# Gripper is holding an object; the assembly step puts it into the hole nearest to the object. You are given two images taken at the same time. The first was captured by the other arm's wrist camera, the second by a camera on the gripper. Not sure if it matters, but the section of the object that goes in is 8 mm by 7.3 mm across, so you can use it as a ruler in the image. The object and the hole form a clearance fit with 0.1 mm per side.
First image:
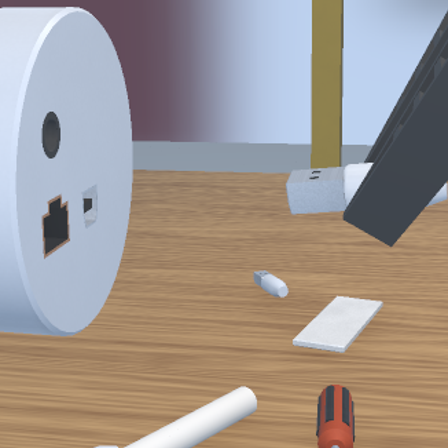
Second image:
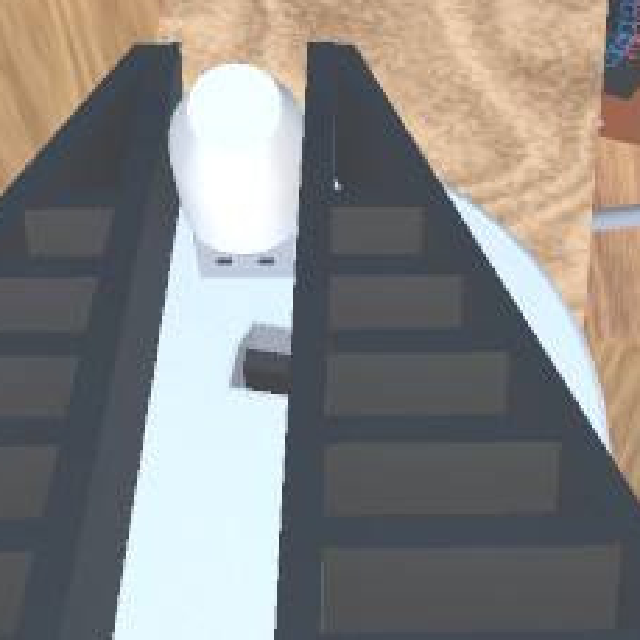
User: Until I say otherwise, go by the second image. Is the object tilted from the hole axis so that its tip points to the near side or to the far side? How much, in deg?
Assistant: Far side, 7°
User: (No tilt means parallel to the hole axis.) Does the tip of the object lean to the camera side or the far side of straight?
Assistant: It leans to the far side, by 7°.
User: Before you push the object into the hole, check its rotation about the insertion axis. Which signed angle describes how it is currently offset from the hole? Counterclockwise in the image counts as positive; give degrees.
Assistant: +9°
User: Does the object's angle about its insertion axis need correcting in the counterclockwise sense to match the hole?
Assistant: No.
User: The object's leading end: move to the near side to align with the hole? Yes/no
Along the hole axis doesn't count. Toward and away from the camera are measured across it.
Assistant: No
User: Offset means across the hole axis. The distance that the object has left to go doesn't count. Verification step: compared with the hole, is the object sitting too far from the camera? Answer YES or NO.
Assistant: NO
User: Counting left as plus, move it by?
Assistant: -1.0 mm
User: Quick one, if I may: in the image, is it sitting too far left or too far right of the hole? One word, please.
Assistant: left
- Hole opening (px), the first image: [90, 206]
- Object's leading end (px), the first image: [290, 193]
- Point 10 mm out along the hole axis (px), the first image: [133, 208]
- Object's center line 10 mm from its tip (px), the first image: [337, 189]
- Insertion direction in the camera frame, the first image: [-0.97, -0.03, 0.22]
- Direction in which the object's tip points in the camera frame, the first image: [-0.96, 0.07, 0.28]
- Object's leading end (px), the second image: [249, 237]
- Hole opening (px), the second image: [272, 359]
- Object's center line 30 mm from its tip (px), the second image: [235, 116]
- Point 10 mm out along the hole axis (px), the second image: [269, 327]
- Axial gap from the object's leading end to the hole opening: 45.1 mm
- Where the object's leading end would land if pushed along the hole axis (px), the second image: [267, 402]
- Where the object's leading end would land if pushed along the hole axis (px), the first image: [88, 186]
